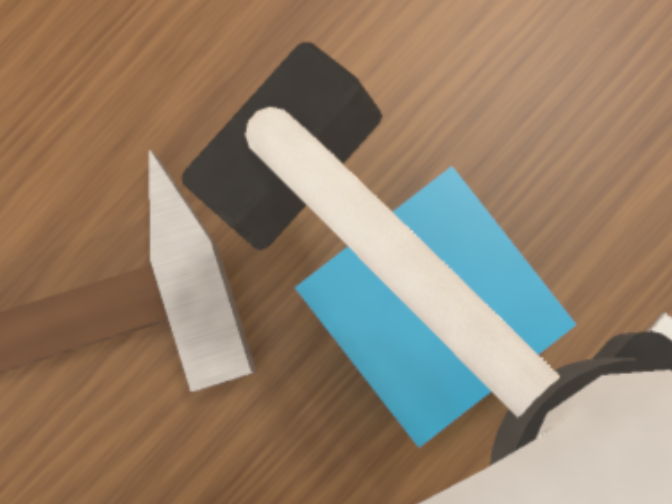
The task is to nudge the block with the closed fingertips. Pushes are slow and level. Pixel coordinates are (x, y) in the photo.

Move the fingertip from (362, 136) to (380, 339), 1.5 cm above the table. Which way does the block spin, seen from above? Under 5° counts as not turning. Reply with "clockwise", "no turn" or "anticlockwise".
anticlockwise
